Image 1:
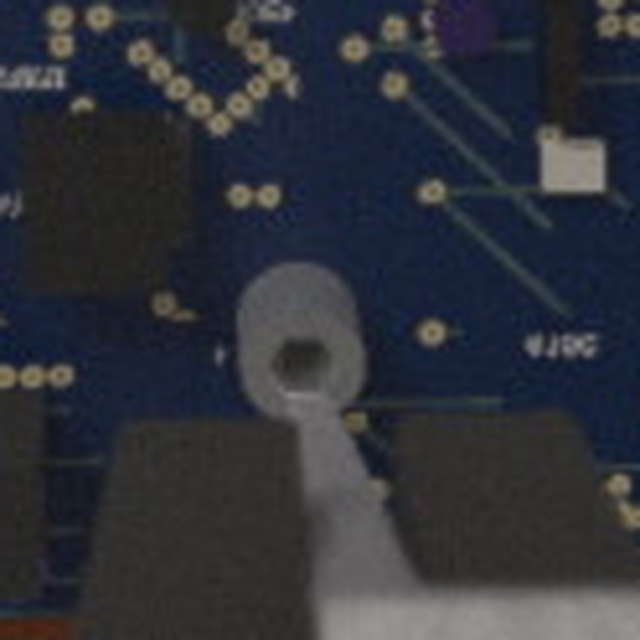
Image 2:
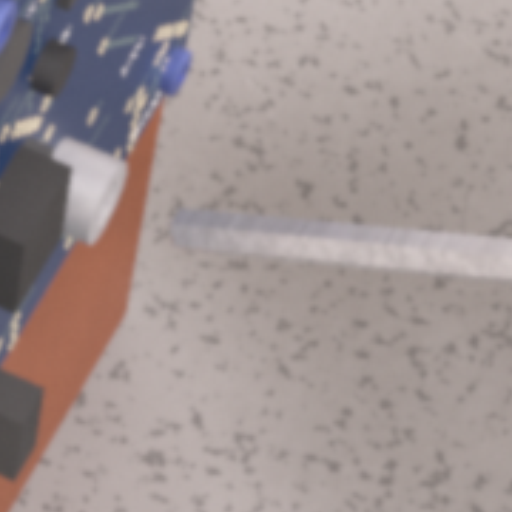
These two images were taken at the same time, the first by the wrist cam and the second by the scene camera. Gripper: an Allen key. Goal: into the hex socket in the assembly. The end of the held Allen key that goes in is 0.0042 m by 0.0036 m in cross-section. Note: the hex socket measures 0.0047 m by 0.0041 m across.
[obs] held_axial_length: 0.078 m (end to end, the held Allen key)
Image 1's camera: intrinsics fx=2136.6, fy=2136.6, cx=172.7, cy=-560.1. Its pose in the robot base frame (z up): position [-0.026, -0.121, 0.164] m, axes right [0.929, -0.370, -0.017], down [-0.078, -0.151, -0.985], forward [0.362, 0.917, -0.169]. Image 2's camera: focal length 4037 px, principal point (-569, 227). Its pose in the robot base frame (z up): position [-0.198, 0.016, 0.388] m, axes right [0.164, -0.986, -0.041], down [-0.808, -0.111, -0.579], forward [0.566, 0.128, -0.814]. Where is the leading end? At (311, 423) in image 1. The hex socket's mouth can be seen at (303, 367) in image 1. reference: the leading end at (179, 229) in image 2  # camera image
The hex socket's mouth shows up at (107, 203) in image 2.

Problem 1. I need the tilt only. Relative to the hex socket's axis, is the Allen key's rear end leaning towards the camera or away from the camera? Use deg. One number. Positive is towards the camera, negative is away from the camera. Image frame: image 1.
29
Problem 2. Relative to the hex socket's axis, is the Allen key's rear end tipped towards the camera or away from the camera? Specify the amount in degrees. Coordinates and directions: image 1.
towards, 29 degrees
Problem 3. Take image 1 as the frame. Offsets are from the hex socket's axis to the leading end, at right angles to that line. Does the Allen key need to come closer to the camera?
No.
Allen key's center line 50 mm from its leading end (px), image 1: (349, 538)
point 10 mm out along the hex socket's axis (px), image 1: (313, 459)
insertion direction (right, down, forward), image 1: [-0.01, -0.17, 0.99]
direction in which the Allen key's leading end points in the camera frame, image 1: [0.03, 0.33, 0.94]
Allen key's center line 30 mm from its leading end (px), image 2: (465, 256)
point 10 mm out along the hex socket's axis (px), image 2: (204, 245)
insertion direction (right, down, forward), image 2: [-0.86, -0.40, 0.32]
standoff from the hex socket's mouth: 7 mm
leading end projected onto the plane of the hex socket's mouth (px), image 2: (108, 198)
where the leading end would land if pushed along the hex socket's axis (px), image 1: (304, 357)
